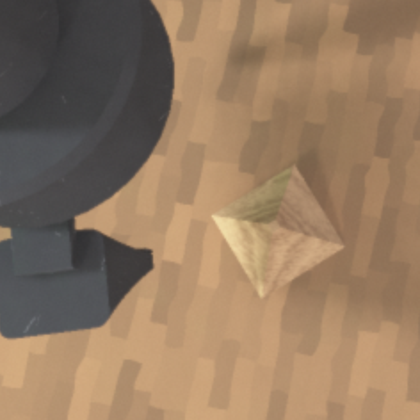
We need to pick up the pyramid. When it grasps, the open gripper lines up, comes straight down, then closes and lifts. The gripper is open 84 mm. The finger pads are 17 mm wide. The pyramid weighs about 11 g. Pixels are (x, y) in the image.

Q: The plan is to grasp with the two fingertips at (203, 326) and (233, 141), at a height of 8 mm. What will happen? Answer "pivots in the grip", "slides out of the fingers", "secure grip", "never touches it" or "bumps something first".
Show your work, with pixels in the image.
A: Way in: clear.
The fingers overlap it by 5 mm from their tips.
They meet a corner or a slope.
That's too steep for friction to hold.
Answer: slides out of the fingers
